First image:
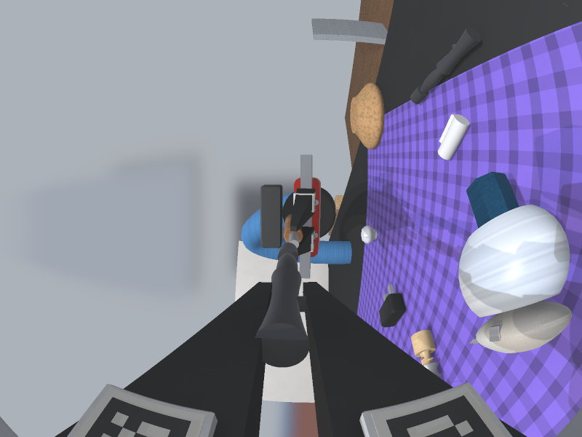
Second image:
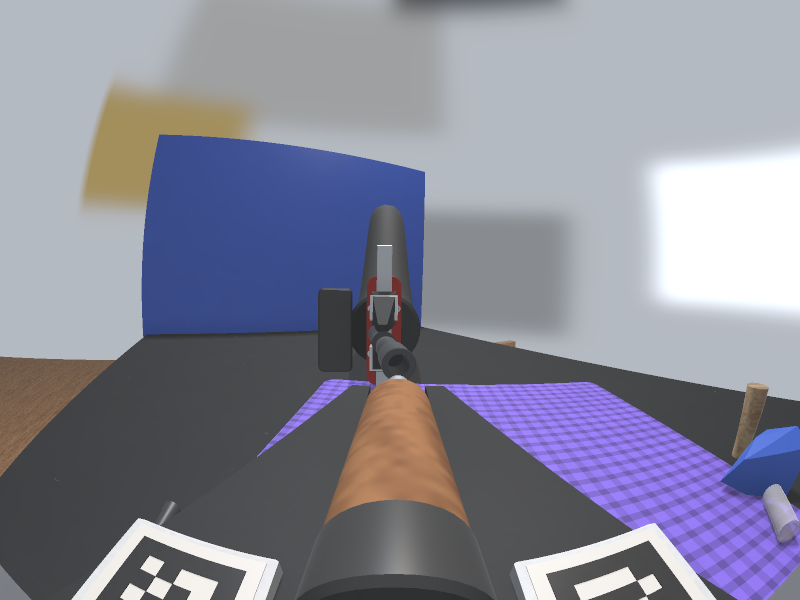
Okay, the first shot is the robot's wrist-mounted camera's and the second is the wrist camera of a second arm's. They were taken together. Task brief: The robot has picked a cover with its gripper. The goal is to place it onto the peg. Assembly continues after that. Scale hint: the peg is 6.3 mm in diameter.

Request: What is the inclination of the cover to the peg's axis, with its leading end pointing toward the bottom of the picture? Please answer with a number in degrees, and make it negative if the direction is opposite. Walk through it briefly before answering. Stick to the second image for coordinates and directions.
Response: Leading end at (399, 365)
50 mm back along its center line: (384, 344)
If it were straight, that would be at (398, 345)
The difference has a component of 1.5 px toward the top of the picture
At about 2.13 px/mm, that's 1.5 / 2.13 = 0.7 mm
Its back end leans asin(0.7 / 50) = 1° that way, so its leading end points toward the bottom of the picture
Answer: 1
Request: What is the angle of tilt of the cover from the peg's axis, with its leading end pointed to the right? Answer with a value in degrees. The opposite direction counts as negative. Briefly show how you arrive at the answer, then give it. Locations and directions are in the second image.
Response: Leading end at (399, 365)
50 mm back along its center line: (384, 344)
If it were straight, that would be at (398, 345)
The difference has a component of 14.3 px to the left
At about 2.15 px/mm, that's 14.3 / 2.15 = 6.7 mm
Its back end leans asin(6.7 / 50) = 8° that way, so its leading end points to the right
Answer: 8
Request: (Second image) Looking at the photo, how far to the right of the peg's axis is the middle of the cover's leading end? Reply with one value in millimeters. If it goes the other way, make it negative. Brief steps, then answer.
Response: Leading end at (399, 365), peg at (397, 386)
Gap along the axis ≈ 12.7 mm
Pushed straight on, it lands at (399, 373)
Its miss has a component of 1.2 px to the right
Scale that way ≈ 3.62 px/mm
Offset = 1.2 / 3.62 = 0.3 mm
Answer: 0.3
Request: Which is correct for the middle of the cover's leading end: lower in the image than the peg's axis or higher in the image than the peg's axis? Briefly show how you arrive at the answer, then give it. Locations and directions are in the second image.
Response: Leading end at (399, 365), peg at (397, 386)
Gap along the axis ≈ 12.7 mm
Pushed straight on, it lands at (399, 373)
Its miss has a component of 13.1 px toward the top of the picture
Scale that way ≈ 3.49 px/mm
Offset = 13.1 / 3.49 = 3.8 mm
Answer: higher
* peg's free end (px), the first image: (294, 244)
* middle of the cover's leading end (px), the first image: (288, 251)
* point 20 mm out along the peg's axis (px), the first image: (294, 255)
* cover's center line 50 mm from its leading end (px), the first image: (286, 276)
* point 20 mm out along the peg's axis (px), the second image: (398, 372)
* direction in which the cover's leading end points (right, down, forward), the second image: [0.14, -0.01, -0.99]
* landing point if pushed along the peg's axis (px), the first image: (288, 245)
